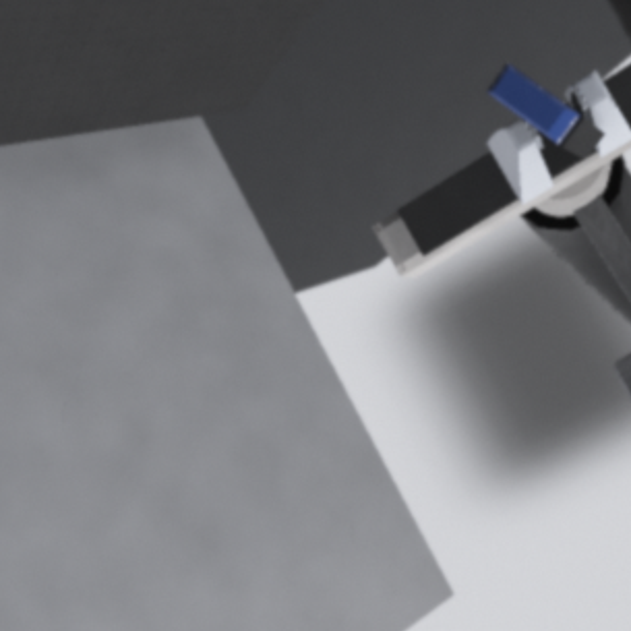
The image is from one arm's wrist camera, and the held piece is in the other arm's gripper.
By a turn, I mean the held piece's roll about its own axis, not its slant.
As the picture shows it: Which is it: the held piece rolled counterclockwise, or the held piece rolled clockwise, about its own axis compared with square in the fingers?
counterclockwise

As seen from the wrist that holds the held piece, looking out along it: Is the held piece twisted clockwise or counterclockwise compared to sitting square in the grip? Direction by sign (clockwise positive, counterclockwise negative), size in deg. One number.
22

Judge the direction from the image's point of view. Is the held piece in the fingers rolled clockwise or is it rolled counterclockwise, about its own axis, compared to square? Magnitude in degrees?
counterclockwise, 22°
